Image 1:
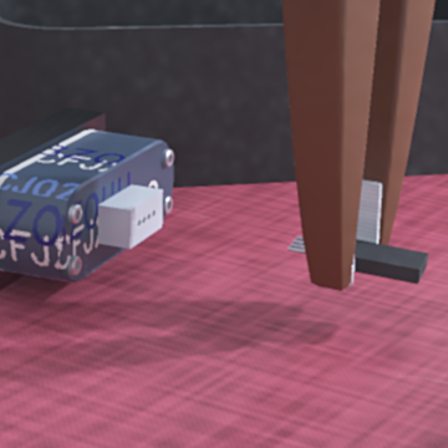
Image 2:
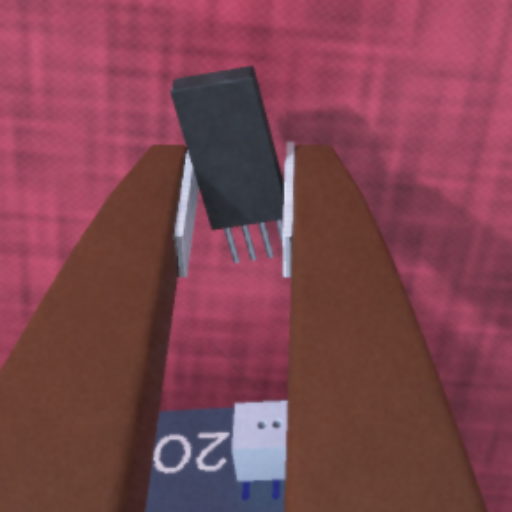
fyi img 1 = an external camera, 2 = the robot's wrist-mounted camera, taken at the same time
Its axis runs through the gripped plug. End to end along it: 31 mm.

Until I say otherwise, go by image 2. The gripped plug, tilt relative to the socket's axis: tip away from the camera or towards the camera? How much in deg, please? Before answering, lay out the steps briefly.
If it were straight, the gripped plug would be seen about 48° from end-on
It's seen about 54° from end-on
Its tail end leans 54 - 48 = 6° away from the camera, so its tip points towards the camera
Answer: towards, 6 degrees
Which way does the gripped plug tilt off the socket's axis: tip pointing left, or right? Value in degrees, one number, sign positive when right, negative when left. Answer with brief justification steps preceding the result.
Tip at [262, 257]
30 mm back along its center line: [212, 81]
If it were straight, that would be at [238, 87]
The difference has a component of 25.1 px left
At about 7.58 px/mm, that's 25.1 / 7.58 = 3.3 mm
Its tail end leans asin(3.3 / 30) = 6° that way, so its tip points right
Answer: 6
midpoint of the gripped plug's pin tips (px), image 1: [292, 243]
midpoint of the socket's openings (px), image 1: [146, 218]
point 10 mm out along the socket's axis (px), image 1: [185, 225]
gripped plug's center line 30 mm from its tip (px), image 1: [421, 268]
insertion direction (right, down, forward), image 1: [-0.95, -0.13, 0.29]
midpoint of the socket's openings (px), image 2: [284, 423]
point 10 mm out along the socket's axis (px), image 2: [279, 381]
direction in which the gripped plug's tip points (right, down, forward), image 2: [0.19, 0.85, 0.48]
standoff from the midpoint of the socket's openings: 36.4 mm
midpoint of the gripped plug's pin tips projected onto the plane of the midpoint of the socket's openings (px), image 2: [284, 422]
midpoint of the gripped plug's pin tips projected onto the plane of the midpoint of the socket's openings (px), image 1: [146, 219]
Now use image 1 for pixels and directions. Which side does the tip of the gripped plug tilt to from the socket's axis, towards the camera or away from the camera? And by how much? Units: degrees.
towards, 8 degrees
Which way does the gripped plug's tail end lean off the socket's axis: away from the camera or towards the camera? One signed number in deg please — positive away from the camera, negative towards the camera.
8
